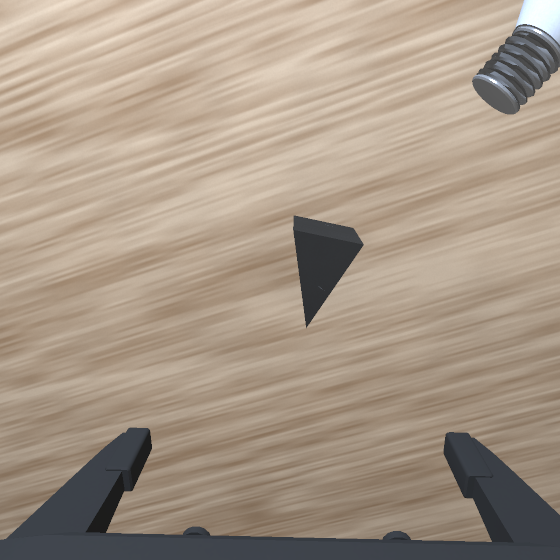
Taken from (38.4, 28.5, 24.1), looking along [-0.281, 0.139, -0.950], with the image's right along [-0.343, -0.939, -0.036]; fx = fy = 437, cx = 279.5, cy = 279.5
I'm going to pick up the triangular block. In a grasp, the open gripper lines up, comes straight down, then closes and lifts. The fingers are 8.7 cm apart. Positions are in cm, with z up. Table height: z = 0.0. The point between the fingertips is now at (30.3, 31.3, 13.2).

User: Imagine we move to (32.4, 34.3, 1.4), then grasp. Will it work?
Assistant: No.
